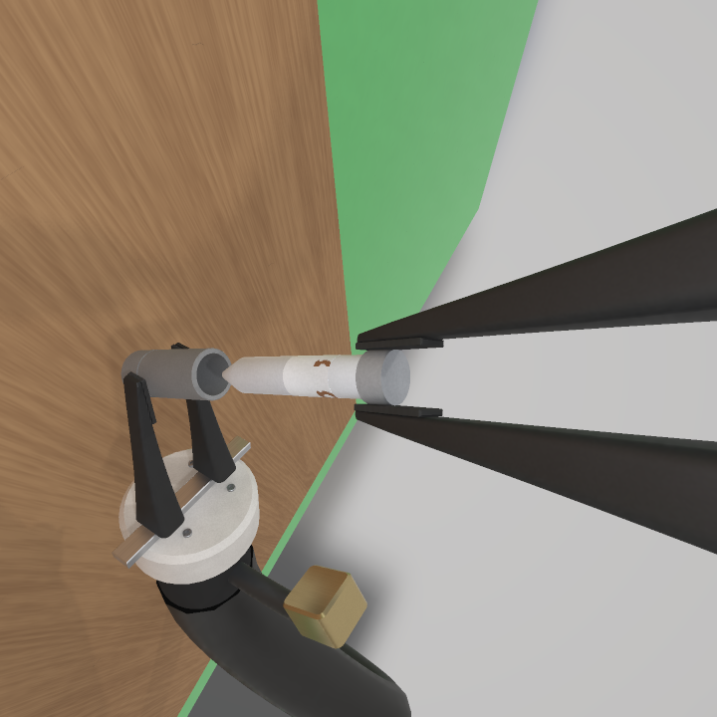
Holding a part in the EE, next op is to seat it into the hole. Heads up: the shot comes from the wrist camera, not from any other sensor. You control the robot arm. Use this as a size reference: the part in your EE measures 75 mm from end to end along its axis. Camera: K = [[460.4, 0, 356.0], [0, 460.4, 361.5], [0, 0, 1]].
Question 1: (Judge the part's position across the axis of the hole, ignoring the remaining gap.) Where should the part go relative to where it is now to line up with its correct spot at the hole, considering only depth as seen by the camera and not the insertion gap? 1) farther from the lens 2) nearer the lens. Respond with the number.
1
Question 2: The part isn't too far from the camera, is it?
No, it isn't.
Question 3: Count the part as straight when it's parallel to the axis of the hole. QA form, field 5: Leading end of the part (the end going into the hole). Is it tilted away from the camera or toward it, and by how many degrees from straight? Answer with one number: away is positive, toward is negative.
5°
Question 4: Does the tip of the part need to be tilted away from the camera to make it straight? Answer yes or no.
no
